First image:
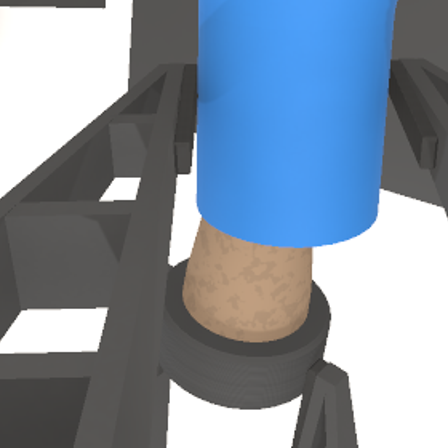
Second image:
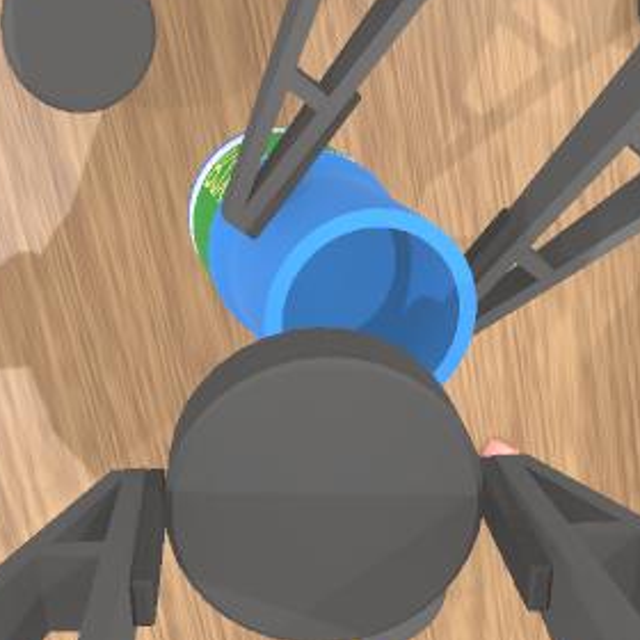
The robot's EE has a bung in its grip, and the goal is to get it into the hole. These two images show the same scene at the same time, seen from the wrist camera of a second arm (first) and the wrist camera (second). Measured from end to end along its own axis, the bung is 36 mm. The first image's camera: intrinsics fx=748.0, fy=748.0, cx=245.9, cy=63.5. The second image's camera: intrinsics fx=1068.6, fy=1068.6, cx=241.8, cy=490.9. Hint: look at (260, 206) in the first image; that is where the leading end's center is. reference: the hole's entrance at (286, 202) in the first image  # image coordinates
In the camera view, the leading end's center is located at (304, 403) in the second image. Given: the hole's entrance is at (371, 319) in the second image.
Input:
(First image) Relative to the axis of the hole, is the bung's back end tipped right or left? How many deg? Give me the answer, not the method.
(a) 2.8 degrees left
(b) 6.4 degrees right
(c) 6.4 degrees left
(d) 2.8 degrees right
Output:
c
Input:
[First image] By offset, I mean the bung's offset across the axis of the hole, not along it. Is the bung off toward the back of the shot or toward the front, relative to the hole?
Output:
Toward the back
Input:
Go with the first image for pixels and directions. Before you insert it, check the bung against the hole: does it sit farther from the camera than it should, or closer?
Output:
Farther
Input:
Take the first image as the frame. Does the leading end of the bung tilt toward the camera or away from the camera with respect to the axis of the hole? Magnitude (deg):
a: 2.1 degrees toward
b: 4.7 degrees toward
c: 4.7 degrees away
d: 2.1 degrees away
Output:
b
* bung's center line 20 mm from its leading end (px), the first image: (247, 286)
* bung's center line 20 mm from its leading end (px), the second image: (314, 458)
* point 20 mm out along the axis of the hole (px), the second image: (410, 359)
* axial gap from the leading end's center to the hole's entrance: 8.3 mm
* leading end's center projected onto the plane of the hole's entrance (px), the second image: (293, 385)
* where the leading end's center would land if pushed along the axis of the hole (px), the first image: (262, 169)
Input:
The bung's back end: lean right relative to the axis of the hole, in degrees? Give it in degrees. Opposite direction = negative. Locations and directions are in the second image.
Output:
-7.9
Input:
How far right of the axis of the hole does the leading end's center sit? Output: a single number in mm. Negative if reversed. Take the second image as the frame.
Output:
-11.9
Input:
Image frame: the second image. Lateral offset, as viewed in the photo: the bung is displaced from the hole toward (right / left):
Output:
Left
